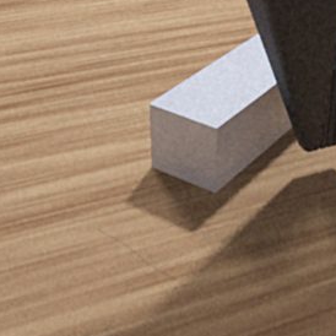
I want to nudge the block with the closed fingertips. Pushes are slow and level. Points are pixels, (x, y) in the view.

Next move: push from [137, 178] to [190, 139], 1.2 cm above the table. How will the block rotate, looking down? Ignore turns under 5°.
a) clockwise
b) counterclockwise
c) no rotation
c

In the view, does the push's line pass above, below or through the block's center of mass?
Through it

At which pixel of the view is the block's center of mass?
[240, 105]
